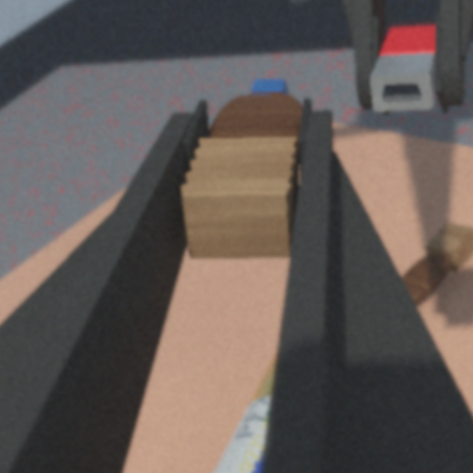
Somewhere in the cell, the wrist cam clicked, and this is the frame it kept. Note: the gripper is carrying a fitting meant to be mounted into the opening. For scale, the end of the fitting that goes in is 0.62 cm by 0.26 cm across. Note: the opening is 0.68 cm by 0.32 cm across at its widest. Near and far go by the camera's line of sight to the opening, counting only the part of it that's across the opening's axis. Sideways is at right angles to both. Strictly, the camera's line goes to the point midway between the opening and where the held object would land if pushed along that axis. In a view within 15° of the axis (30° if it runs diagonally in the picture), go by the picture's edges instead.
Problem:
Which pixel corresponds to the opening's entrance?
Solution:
(401,92)
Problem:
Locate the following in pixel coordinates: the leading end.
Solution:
(270,86)
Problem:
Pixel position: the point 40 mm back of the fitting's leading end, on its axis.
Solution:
(243,198)
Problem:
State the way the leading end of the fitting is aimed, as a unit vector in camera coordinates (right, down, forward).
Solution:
[0.01, -0.43, 0.90]
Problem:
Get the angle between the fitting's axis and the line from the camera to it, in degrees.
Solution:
21 degrees
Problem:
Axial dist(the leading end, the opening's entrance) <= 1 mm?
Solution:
Yes
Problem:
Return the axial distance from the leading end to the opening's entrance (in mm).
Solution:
0.6 mm
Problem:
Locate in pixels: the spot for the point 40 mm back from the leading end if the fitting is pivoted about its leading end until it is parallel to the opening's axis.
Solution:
(192,202)
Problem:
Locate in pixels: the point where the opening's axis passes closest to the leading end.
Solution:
(400,94)
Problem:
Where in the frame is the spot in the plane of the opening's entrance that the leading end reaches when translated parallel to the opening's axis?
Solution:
(271,84)
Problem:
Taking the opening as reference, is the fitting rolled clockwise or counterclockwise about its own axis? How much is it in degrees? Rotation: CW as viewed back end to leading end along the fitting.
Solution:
Clockwise, 5 degrees
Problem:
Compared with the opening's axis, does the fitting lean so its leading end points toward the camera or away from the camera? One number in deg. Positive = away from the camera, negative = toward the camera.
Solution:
+5
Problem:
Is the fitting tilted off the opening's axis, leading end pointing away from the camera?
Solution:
Yes
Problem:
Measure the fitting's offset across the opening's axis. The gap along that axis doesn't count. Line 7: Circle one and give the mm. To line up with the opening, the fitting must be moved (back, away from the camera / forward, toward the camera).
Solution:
Forward, toward the camera, 9.2 mm
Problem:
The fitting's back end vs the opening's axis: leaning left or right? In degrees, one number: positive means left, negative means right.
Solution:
-8
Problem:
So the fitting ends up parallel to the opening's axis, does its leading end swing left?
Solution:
No
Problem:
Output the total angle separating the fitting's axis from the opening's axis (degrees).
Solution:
10 degrees
